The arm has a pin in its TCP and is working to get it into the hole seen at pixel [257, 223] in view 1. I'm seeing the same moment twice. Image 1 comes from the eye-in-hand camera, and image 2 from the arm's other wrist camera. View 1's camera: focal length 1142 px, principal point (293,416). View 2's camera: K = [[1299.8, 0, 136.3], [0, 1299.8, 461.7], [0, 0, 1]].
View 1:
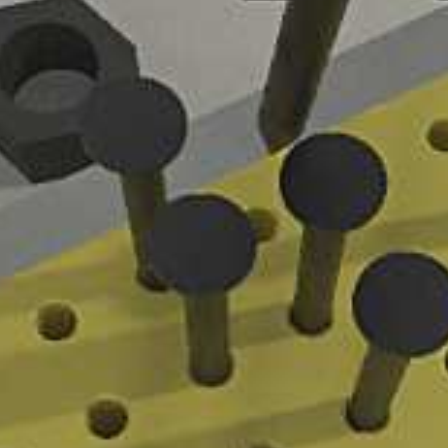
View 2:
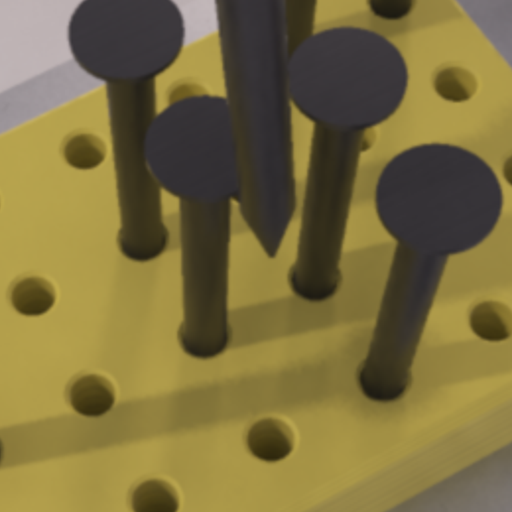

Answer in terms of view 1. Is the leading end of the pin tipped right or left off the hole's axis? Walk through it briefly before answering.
Leading end at (272,152)
30 mm back along its center line: (307,33)
If it were straight, that would be at (280,8)
The difference has a component of 28.6 px right
At about 9.61 px/mm, that's 28.6 / 9.61 = 3.0 mm
Its upper end leans asin(3.0 / 30) = 6° that way, so its leading end points left
Final answer: Left
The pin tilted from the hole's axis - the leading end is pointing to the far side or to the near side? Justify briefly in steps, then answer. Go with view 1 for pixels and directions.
Leading end at (272,152)
30 mm back along its center line: (307,33)
If it were straight, that would be at (280,8)
The difference has a component of 21.9 px to the near side
At about 8.28 px/mm, that's 21.9 / 8.28 = 2.6 mm
Its upper end leans asin(2.6 / 30) = 5° that way, so its leading end points to the far side
Final answer: Far side
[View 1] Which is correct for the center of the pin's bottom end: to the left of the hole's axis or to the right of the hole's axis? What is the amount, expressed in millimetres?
1.6 mm right
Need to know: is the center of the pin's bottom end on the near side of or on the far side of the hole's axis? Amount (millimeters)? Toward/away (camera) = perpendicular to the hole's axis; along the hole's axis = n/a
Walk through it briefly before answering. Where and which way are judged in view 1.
View 1: leading end at (272,152), hole at (257,223)
View 2: leading end at (271,255), hole at (271,437)
Let g be the gap along the axis, d the offset away from view 1's camera, and s the offset to the right in view 1
s ≈ 1.6 mm
In view 1 it looks 9.2 mm out along the axis: 0.44 g + 0.9 d - 0.01 s = 9.2
In view 2 it looks 20.1 mm out along the axis: 0.39 g - 0.92 d - 0.11 s = 20.1
Solving: g = 35.4 mm, d = -7.0 mm
Final answer: 7.0 mm to the near side
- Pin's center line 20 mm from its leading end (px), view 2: (261,134)
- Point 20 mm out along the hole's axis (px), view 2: (279,374)
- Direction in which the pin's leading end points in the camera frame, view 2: [0.14, 0.45, 0.88]
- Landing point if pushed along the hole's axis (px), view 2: (258,389)
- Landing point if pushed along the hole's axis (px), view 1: (265,265)
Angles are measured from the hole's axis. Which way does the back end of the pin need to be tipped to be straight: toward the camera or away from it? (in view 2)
The back end needs to be tipped toward the camera.
